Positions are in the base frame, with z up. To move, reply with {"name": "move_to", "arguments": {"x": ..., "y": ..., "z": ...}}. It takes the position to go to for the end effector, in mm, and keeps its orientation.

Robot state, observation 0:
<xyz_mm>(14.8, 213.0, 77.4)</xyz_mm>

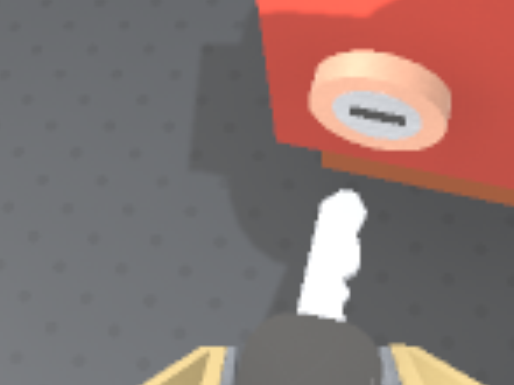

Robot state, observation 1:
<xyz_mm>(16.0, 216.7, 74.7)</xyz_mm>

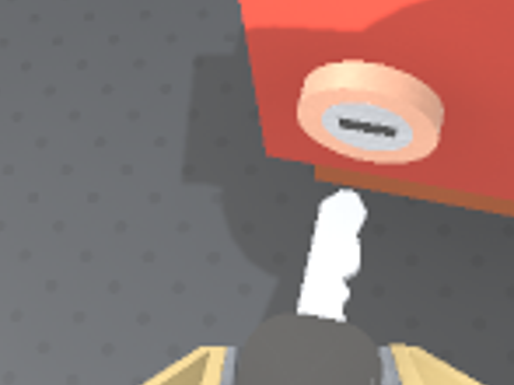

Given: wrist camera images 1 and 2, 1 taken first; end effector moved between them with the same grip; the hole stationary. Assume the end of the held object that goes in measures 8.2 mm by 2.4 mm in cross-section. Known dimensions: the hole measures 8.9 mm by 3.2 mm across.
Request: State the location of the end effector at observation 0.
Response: (14.8, 213.0, 77.4)
